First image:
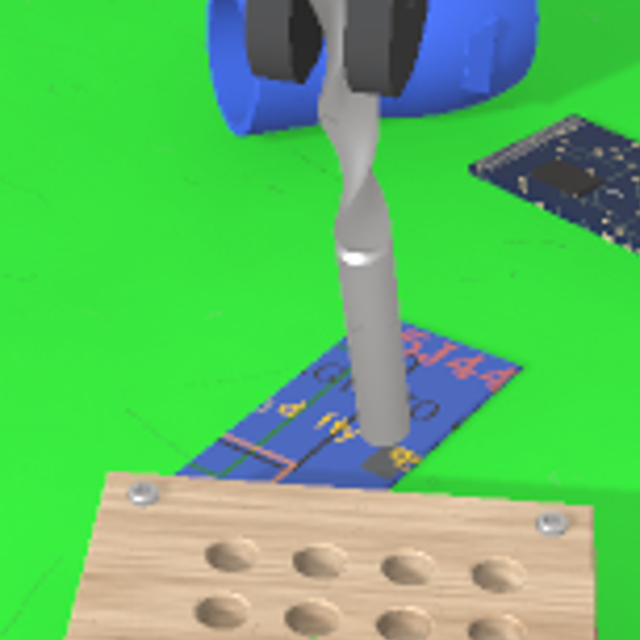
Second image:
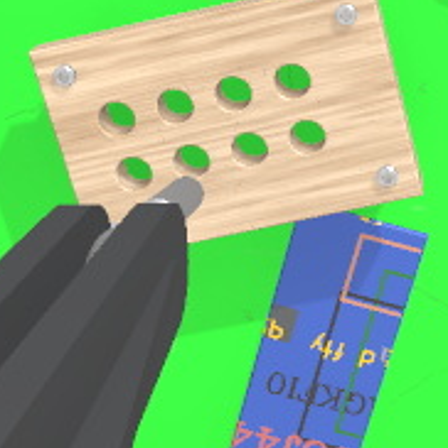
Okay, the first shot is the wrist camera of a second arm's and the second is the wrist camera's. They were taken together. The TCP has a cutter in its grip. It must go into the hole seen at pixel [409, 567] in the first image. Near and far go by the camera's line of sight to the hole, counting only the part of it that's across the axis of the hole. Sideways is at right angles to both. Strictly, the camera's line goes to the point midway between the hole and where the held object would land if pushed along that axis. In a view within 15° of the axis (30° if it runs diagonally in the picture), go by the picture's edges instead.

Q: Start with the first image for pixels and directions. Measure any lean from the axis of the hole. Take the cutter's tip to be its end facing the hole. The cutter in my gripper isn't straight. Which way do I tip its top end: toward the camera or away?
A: Away from the camera.

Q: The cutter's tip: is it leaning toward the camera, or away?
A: away

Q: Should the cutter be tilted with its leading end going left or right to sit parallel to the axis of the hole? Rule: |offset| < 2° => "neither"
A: left

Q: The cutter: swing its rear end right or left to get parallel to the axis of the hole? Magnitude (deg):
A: 8° right

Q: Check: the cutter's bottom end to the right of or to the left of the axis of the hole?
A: left

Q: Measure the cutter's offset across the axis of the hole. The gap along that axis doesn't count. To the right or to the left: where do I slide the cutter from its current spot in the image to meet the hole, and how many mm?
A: To the right, 4 mm

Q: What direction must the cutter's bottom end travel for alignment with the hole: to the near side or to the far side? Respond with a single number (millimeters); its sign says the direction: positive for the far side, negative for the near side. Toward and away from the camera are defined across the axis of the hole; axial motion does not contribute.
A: 2

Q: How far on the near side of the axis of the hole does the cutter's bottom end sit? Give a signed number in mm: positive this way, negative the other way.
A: 2
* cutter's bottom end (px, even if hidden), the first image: [385, 430]
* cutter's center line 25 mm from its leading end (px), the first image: [366, 266]
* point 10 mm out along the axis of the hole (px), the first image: [415, 501]
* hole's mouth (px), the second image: [191, 162]
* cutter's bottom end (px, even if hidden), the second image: [186, 193]
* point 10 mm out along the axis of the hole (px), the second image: [178, 183]
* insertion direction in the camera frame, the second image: [0.00, -0.25, 0.97]
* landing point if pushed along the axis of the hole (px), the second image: [211, 149]
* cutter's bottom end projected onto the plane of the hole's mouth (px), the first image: [373, 573]
